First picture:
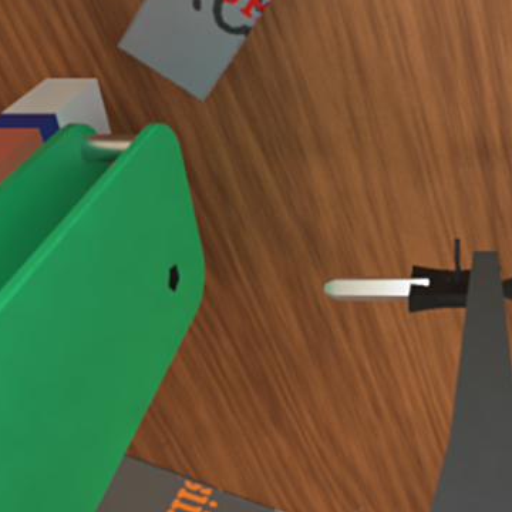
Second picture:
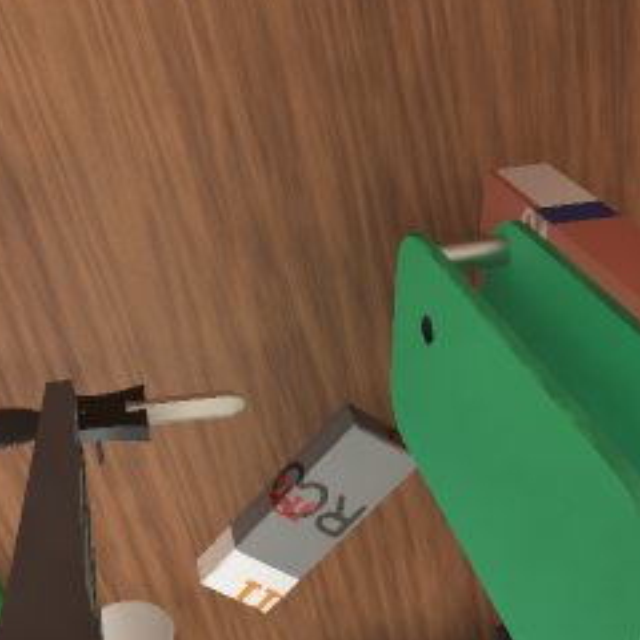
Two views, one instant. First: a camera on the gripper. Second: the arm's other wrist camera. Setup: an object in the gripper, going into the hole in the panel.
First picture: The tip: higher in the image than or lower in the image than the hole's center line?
lower

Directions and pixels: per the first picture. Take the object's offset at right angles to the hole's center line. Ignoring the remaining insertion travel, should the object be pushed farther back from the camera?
Yes.

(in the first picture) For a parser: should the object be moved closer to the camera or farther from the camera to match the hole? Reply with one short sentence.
It should be moved farther from the camera.

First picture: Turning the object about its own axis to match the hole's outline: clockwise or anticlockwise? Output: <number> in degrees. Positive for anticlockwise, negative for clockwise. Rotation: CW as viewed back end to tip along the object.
+5

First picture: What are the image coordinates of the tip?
[325, 288]

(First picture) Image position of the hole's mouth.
[173, 278]

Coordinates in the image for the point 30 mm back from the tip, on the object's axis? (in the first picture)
[503, 288]

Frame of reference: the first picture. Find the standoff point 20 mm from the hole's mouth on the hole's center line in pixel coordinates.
[283, 278]

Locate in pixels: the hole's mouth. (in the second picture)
[427, 330]

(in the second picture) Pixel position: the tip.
[243, 402]

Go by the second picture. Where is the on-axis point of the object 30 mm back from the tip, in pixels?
[45, 423]

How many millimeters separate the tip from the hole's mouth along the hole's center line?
29 mm

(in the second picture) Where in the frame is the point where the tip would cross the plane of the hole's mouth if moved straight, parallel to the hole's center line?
[445, 380]

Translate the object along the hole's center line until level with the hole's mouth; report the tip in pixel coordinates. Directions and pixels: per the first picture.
[152, 287]
